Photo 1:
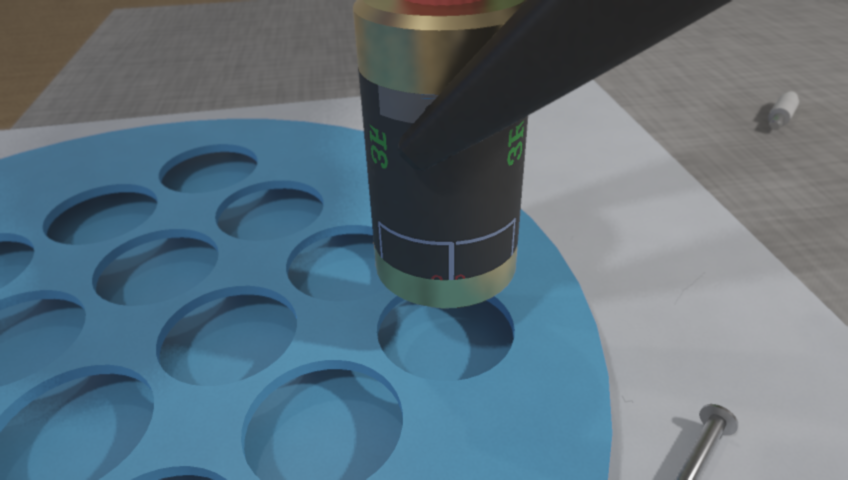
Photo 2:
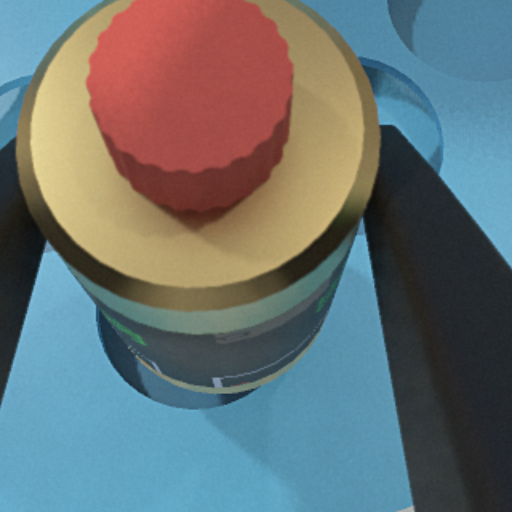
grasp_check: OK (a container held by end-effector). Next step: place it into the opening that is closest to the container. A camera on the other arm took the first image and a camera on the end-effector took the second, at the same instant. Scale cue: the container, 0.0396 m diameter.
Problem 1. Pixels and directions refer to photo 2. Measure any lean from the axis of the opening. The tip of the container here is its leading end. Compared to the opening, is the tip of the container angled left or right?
Left.

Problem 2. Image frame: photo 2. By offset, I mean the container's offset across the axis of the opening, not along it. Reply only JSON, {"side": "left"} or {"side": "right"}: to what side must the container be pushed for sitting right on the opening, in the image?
{"side": "left"}

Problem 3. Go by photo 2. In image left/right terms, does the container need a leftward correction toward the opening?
Yes

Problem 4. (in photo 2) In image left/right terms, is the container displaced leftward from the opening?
No
